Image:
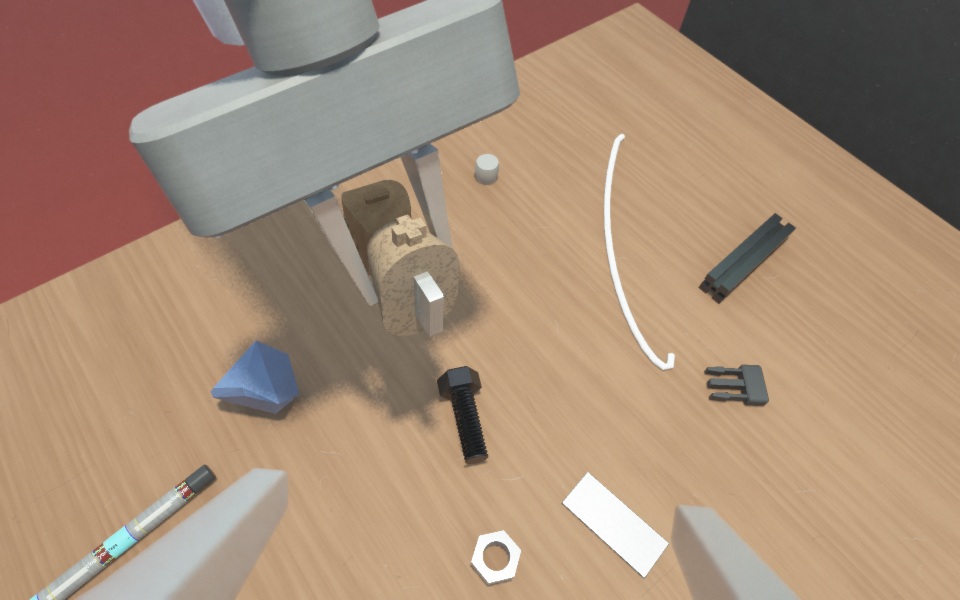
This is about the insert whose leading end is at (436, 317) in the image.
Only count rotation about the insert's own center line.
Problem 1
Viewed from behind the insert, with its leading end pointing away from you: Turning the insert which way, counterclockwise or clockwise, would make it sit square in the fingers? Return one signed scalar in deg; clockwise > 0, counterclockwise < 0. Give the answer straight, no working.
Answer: 9
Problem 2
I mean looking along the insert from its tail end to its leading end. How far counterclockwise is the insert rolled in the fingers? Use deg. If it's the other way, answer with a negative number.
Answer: 9
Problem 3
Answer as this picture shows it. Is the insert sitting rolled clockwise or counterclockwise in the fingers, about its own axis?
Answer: Clockwise
